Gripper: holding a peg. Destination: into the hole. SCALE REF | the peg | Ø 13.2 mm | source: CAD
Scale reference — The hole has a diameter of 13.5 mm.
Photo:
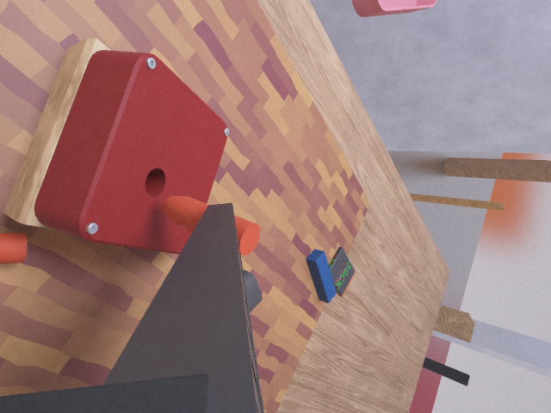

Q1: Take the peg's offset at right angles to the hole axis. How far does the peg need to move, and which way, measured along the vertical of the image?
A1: 8.4 mm toward the top
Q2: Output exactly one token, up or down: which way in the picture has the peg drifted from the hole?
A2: down
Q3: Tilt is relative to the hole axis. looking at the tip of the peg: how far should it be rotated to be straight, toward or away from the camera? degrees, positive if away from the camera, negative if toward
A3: -7°
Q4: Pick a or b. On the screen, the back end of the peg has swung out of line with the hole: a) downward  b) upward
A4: a
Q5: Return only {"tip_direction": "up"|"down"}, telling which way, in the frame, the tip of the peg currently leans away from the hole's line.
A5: {"tip_direction": "up"}
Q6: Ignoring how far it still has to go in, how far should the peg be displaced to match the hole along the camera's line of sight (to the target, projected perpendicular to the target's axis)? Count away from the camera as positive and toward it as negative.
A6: -1.4 mm
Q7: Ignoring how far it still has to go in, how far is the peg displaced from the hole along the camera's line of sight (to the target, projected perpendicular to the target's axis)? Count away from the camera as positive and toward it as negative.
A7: +1.4 mm
